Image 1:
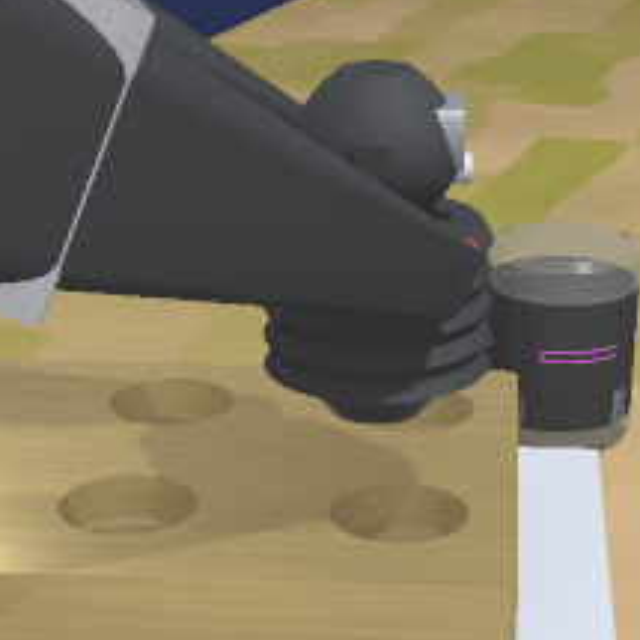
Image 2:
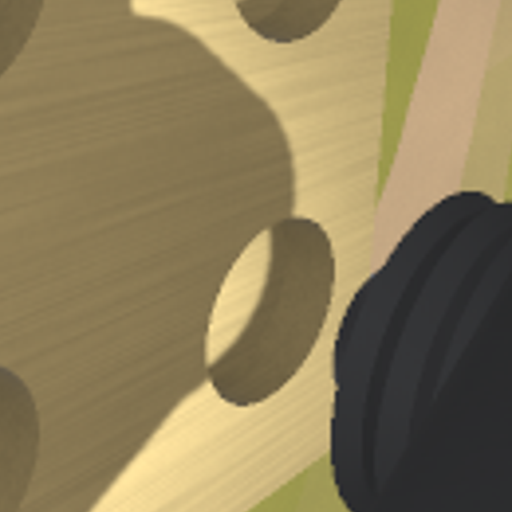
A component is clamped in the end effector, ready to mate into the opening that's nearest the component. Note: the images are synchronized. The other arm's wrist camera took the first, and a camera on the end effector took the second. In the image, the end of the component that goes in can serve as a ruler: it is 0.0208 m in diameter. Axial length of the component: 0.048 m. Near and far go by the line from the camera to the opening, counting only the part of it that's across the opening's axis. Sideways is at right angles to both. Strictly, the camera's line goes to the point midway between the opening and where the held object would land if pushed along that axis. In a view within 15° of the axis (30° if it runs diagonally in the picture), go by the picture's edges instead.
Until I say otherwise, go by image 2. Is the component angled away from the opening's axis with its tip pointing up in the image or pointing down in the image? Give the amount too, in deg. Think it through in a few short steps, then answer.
Tip at (374, 331)
10 mm back along its center line: (459, 360)
If it were straight, that would be at (459, 360)
The difference has a component of 0.1 px down in the image
At about 10.63 px/mm, that's 0.1 / 10.63 = 0.0 mm
Its tail end leans asin(0.0 / 10) = 0° that way
Answer: 0°

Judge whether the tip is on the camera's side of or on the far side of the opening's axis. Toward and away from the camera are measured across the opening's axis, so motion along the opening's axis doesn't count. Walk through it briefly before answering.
Image 2: tip at (374, 331), opening at (275, 310)
Image 1: tip at (376, 406), opening at (398, 512)
Let g be the gap along the axis, d the offset away from image 2's camera, and s the offset downward in image 2
s ≈ -1.2 mm
In image 2 it looks 10.0 mm out along the axis: 0.83 g + 0.56 d = 10.0
In image 1 it looks 15.5 mm out along the axis: 0.9 g - 0.24 d - 0.36 s = 15.5
Solving: g = 15.4 mm, d = -5.0 mm
Answer: camera's side

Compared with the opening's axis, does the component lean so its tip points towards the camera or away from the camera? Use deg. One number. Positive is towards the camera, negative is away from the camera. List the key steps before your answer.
If it were straight, the component would be seen about 61° from end-on
It's seen about 61° from end-on
Its tail end leans 61 - 61 = 0°
Answer: 0
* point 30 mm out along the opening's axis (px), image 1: (400, 320)
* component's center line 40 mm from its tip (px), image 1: (376, 131)
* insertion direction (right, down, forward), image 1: [0.00, 0.86, 0.51]
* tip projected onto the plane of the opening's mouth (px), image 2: (254, 291)
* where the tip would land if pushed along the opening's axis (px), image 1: (376, 501)

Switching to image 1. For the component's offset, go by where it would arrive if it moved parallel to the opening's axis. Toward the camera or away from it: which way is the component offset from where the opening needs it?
Away
